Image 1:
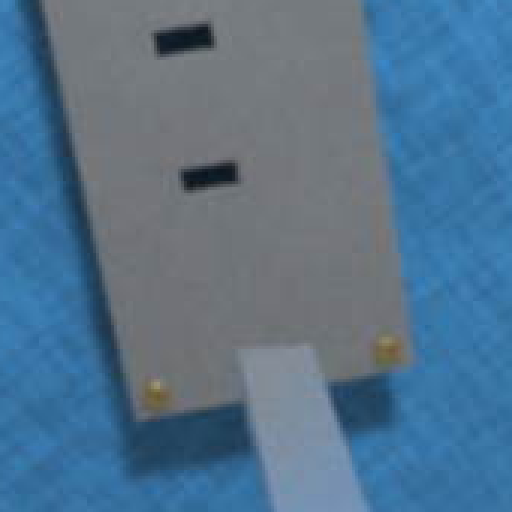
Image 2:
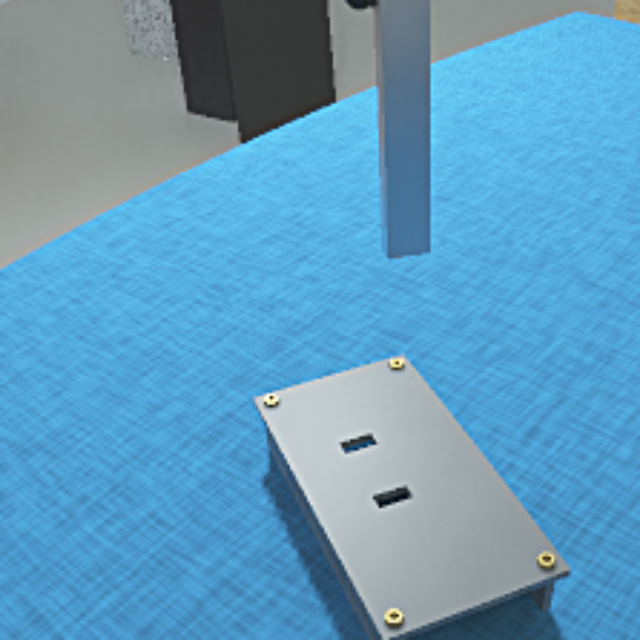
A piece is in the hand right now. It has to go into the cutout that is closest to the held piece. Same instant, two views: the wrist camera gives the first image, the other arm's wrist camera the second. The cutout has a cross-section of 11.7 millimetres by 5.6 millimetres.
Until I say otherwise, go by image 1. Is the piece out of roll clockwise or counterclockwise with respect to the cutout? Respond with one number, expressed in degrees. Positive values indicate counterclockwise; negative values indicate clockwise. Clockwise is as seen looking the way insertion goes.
-8
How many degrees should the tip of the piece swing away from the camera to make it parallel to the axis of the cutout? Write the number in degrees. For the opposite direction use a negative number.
0
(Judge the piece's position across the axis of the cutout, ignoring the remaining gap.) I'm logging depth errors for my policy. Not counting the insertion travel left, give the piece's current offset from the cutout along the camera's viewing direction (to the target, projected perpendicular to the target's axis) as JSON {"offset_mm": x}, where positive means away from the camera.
{"offset_mm": 2.6}
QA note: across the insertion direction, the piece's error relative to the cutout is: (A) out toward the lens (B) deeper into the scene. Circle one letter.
B
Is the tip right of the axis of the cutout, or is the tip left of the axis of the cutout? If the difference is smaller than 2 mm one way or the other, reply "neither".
right
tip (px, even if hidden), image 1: (274, 361)
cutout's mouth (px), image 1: (210, 178)
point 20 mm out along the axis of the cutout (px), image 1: (215, 209)
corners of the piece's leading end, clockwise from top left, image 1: (241, 351), (306, 347), (307, 370), (242, 375)
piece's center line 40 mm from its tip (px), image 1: (309, 485)
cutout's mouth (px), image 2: (392, 496)
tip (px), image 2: (405, 253)
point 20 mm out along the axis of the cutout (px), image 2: (391, 450)
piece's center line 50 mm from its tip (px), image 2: (403, 66)
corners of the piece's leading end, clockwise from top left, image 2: (384, 252), (421, 247), (426, 254), (389, 259)
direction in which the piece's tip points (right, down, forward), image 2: [0.07, 0.69, 0.72]
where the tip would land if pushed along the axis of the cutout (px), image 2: (409, 497)
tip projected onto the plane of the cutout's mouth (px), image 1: (234, 185)
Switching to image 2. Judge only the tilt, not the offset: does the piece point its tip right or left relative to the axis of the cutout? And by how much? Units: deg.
left, 1°
